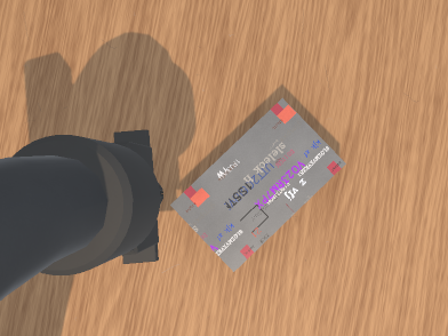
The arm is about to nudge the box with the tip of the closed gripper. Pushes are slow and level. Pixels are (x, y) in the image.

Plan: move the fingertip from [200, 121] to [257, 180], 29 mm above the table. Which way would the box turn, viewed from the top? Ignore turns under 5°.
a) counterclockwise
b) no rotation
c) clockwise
b
